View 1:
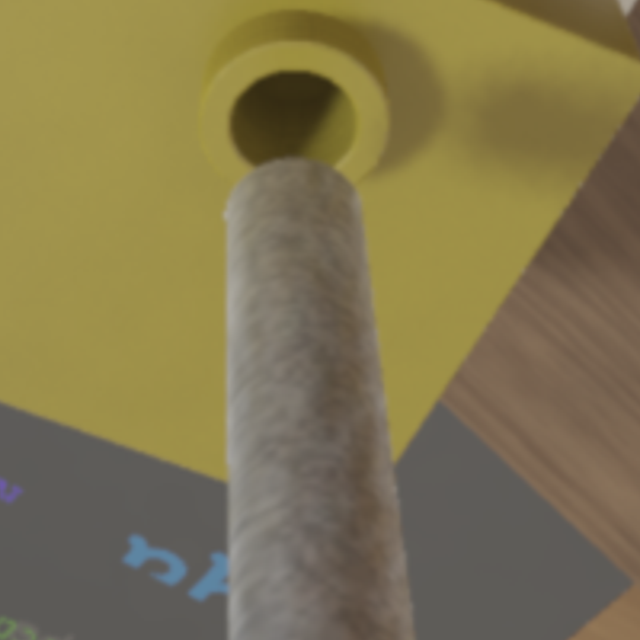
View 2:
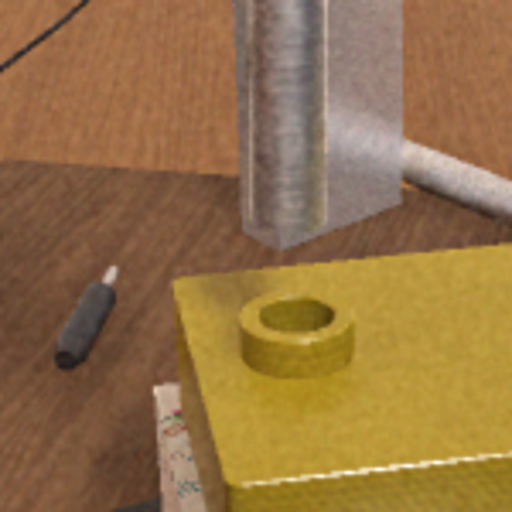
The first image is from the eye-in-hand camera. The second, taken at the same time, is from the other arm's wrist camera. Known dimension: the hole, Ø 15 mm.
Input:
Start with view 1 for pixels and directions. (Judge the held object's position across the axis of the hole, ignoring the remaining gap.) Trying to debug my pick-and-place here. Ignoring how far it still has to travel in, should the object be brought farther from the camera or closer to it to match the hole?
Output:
Farther
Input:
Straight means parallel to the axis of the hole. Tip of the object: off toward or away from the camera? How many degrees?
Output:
Toward, 3°
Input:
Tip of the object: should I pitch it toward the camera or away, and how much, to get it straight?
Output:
Away, 3°
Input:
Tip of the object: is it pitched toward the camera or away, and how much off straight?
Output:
Toward, 3°
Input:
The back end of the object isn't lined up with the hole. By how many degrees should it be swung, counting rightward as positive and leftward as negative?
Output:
-2°
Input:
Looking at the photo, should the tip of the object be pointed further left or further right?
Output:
It should be pointed further right.
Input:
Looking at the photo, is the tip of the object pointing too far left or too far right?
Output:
It's pointing too far left.
